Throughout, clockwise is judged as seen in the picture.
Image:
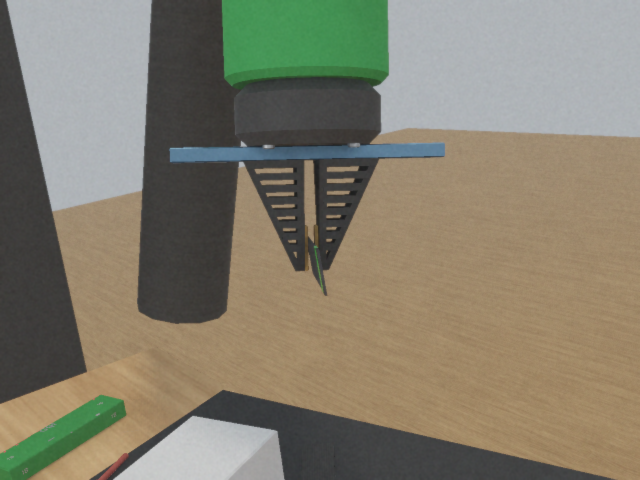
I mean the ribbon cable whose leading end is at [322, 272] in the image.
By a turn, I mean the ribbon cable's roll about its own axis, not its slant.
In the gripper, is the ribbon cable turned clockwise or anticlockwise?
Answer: anticlockwise
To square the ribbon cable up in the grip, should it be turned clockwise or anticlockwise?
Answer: clockwise
